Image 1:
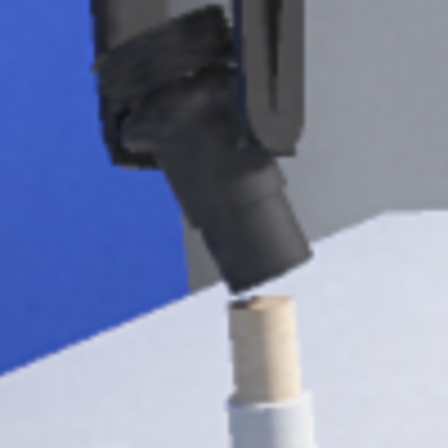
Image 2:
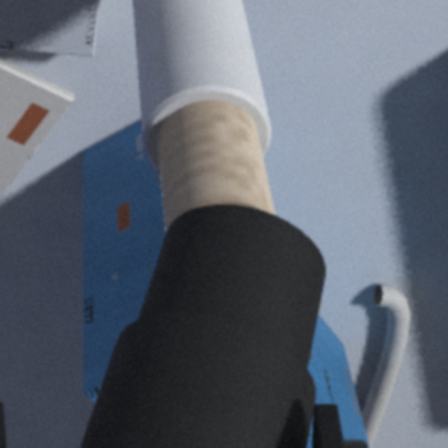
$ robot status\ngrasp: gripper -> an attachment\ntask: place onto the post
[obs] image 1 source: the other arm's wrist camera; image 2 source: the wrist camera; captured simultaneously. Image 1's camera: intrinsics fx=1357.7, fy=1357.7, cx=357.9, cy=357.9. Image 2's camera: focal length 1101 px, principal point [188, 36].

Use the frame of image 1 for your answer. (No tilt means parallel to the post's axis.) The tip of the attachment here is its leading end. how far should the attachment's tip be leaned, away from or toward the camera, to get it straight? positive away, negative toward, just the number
+5°

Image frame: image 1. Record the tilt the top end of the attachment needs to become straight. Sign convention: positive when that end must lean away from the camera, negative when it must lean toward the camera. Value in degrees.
-5°

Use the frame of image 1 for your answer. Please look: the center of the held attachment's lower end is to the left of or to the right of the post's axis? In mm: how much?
Right, 3.3 mm

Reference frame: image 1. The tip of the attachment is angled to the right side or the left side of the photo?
It is angled to the right side.

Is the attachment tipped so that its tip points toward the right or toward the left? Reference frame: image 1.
Its tip points toward the right.

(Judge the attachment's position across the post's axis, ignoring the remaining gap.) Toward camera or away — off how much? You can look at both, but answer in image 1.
0.9 mm away from the camera.

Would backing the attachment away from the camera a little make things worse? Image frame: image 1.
Yes
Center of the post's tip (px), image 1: [259, 301]
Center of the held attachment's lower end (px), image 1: [272, 276]
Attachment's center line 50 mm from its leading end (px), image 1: [166, 56]
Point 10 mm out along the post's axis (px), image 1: [255, 255]
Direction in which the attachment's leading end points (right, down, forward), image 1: [0.42, 0.89, 0.17]
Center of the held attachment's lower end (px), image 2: [245, 256]
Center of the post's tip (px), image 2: [223, 243]
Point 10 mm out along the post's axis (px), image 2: [232, 304]
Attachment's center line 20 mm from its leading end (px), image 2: [205, 407]
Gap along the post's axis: 5.0 mm
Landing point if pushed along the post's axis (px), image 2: [239, 226]
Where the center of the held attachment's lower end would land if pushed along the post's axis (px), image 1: [274, 299]
